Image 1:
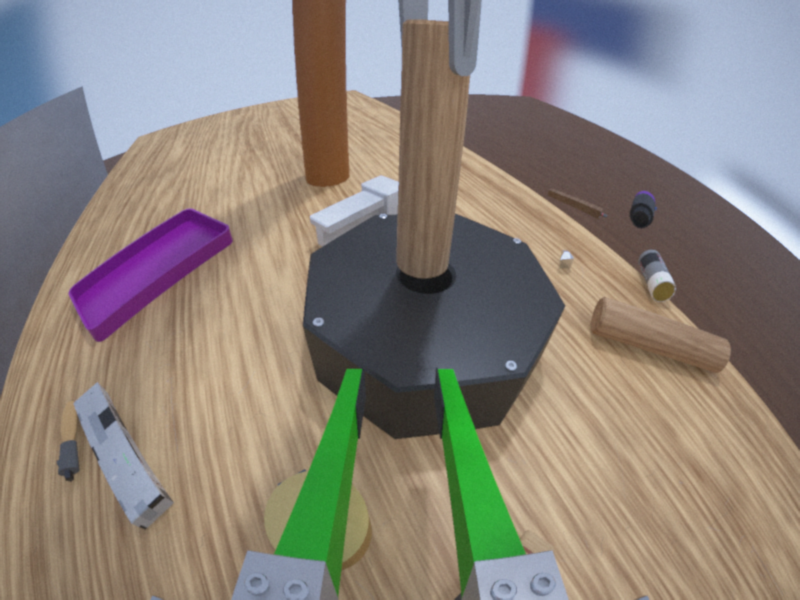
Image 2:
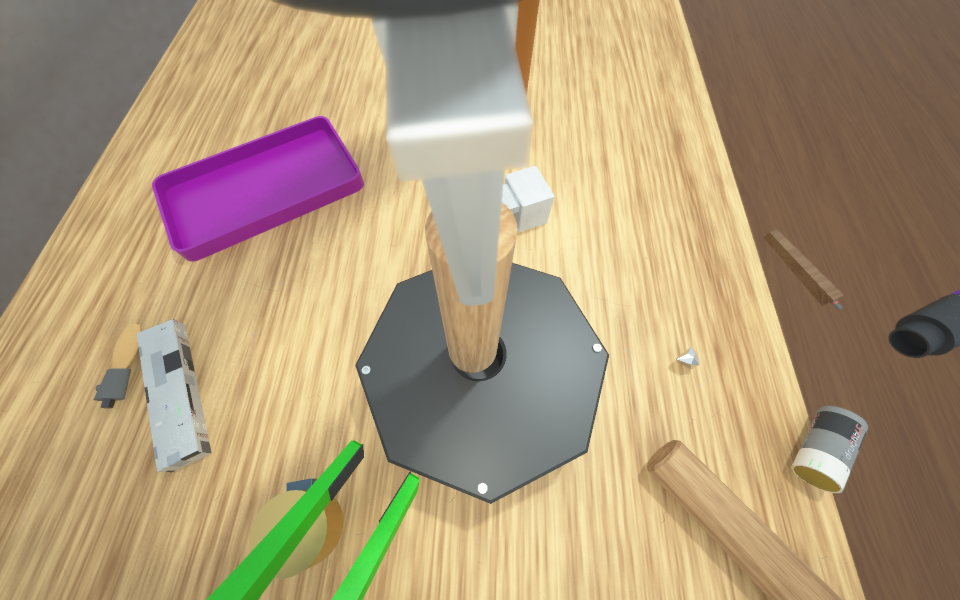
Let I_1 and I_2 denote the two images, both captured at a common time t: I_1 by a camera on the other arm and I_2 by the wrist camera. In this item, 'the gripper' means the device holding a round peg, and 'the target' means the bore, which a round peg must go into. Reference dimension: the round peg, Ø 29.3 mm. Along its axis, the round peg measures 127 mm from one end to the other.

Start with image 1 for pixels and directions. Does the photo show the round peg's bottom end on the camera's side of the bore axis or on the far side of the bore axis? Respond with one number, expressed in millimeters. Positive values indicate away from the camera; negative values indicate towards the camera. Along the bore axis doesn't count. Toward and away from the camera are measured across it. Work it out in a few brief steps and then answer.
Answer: Image 1: tip at (422, 263), bore at (426, 273)
Image 2: tip at (472, 349), bore at (478, 353)
Let g be the gap along the axis, d the offset away from image 1's camera, and s the offset to the right in image 1
s ≈ -2.8 mm
In image 1 it looks 5.2 mm out along the axis: 0.78 g + 0.63 d + 0.01 s = 5.2
In image 2 it looks 2.0 mm out along the axis: 0.3 g + 0.82 d - 0.49 s = 2.0
Solving: g = 8.6 mm, d = -2.4 mm
=> -2.4
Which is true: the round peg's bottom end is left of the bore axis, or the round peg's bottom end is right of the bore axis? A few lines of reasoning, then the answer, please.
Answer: Tip at (422, 263), bore at (426, 273)
Gap along the axis ≈ 8.6 mm
Pushed straight in, it lands at (421, 275)
Its miss has a component of 4.8 px left
Scale that way ≈ 1.71 px/mm
Offset = 4.8 / 1.71 = 2.8 mm
=> Left
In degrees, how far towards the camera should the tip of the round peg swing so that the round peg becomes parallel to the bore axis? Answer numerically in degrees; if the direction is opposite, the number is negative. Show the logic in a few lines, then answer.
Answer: If it were straight, the round peg would be seen about 52° from end-on
It's seen about 52° from end-on
Its back end leans 52 - 52 = 0°
=> 0
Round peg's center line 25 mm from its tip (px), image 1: (425, 226)
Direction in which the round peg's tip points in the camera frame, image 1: [-0.02, 0.72, 0.69]
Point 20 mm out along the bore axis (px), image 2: (478, 343)
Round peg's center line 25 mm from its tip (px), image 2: (472, 335)
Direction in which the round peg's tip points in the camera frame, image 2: [-0.01, 0.43, 0.90]
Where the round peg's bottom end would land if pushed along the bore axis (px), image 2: (472, 353)
